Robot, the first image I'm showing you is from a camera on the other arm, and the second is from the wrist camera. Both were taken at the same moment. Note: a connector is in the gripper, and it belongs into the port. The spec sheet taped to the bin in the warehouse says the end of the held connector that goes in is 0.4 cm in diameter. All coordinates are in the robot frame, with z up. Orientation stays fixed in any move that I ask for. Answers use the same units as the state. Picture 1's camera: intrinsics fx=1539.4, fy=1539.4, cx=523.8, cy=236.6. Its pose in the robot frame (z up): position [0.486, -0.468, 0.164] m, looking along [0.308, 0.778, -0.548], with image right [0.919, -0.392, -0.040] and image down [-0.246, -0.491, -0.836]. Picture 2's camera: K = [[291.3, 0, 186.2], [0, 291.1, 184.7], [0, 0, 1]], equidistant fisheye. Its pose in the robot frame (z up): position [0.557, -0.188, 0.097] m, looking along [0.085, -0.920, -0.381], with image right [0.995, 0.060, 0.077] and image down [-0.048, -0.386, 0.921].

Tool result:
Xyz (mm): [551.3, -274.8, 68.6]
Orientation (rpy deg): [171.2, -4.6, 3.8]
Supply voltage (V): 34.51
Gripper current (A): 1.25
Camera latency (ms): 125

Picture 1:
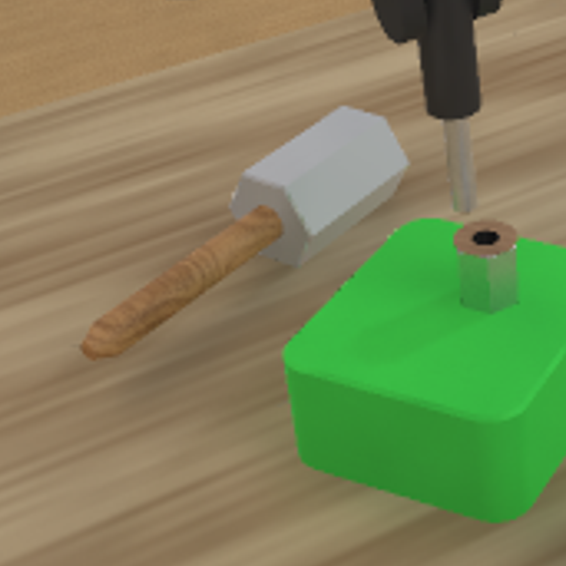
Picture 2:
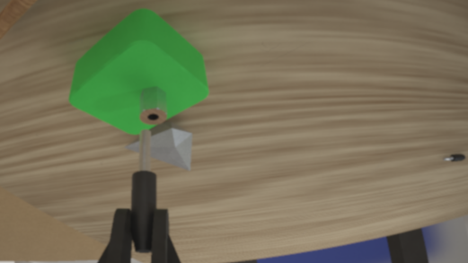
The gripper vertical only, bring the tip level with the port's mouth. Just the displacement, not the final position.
[0.0, 0.0, -6.3]
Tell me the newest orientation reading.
[171.2, -4.6, 3.8]
